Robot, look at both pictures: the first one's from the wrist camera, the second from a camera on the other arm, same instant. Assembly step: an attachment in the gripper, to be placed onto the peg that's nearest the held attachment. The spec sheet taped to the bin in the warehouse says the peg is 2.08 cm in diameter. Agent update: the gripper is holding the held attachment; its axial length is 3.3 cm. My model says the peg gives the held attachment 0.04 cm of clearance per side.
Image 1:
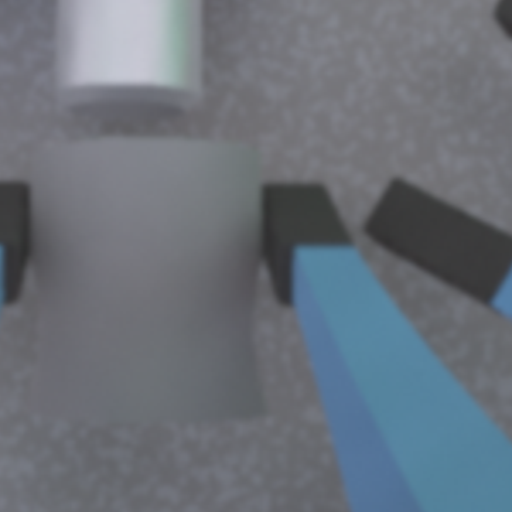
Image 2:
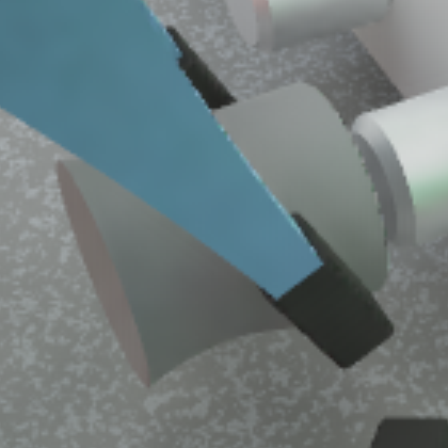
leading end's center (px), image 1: (145, 151)
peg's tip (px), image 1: (127, 110)
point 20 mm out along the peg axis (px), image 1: (124, 255)
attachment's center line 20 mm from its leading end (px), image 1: (145, 304)
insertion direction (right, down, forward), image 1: [0.03, -0.97, 0.26]
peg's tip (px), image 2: (370, 187)
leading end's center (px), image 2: (337, 187)
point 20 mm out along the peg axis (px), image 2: (240, 232)
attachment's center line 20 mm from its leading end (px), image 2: (201, 238)
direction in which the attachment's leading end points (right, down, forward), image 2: [0.85, -0.35, 0.40]
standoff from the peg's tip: 6 mm
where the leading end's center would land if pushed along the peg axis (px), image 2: (378, 173)
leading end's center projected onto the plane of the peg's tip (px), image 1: (146, 105)
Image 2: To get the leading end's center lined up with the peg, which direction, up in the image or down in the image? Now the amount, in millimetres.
1 mm down
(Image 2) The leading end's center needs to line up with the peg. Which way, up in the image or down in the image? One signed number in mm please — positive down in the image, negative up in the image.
1
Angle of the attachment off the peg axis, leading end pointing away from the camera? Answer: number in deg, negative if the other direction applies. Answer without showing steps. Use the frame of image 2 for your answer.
1
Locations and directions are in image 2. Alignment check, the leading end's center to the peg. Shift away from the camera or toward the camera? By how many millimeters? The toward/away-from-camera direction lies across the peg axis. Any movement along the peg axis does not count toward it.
5 mm away
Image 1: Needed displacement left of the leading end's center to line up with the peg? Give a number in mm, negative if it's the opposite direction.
3
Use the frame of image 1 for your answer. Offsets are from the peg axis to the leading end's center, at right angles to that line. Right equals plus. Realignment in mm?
-3 mm
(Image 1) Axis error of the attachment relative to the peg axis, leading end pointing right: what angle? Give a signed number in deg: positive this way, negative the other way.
-1
